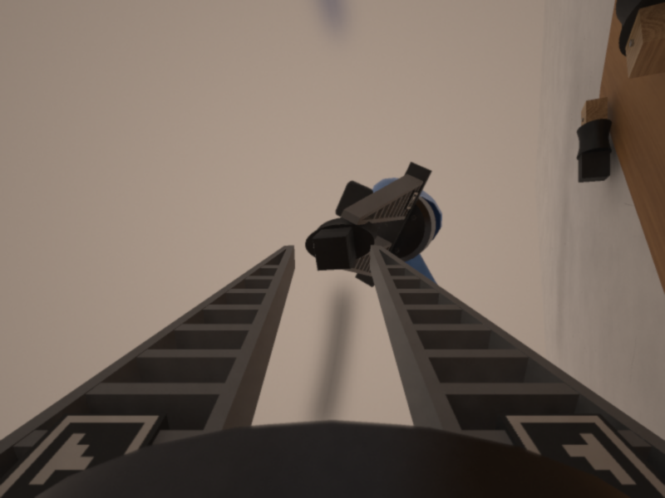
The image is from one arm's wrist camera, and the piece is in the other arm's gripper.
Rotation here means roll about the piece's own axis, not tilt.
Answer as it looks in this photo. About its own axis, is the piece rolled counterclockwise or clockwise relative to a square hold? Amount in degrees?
counterclockwise, 30.5 deg
